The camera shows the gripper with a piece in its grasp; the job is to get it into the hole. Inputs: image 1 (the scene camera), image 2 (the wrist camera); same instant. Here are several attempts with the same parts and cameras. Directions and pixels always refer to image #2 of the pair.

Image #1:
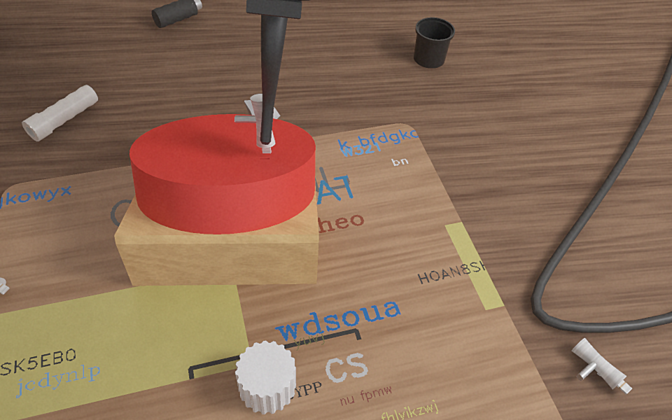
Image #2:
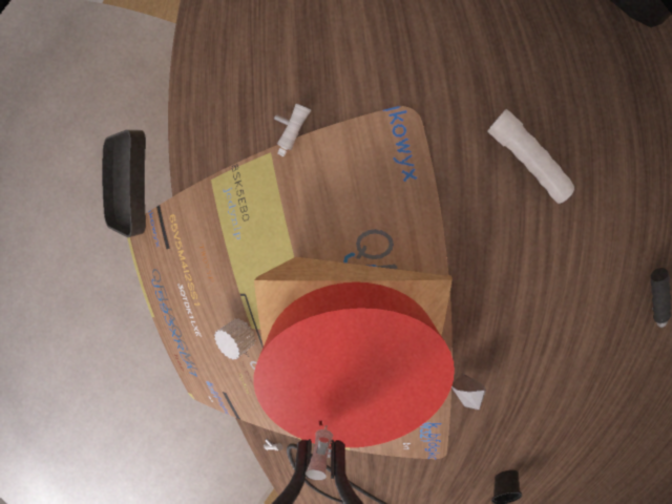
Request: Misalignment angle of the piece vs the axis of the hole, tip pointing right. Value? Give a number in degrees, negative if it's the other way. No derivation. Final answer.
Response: 7
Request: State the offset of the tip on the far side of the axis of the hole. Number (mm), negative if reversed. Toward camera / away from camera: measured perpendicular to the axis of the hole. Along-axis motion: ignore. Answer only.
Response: 1
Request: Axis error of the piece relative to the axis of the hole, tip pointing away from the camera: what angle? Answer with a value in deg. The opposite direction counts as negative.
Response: 4
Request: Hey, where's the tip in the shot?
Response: (325, 427)

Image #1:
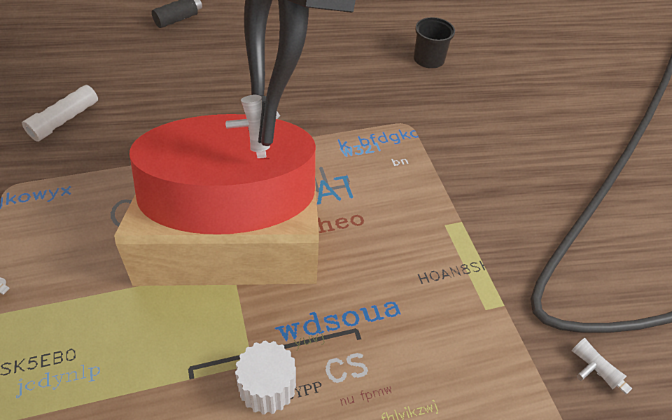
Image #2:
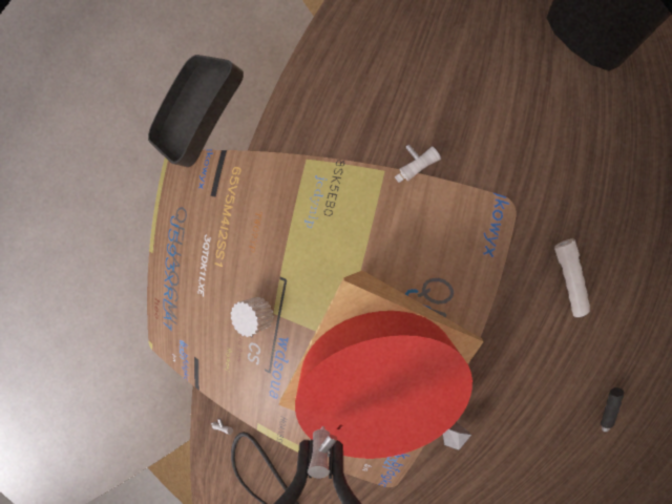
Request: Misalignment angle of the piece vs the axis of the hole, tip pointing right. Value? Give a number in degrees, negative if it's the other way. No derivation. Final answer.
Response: 1
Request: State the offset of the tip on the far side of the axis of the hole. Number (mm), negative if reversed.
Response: -5
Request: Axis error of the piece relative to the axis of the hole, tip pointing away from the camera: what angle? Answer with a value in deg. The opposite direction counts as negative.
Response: 8
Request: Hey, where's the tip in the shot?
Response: (322, 428)
